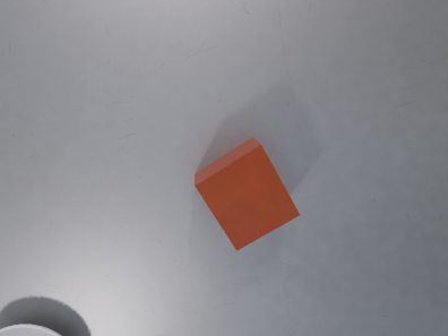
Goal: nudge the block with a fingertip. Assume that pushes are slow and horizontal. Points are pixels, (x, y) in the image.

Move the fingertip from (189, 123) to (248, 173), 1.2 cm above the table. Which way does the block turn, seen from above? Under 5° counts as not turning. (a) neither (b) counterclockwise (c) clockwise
c
